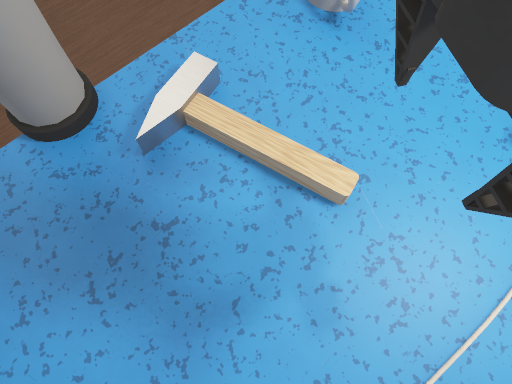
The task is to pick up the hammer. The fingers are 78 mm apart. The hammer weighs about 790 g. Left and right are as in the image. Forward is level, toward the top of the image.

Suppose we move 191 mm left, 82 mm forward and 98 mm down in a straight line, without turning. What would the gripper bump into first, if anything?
Nothing
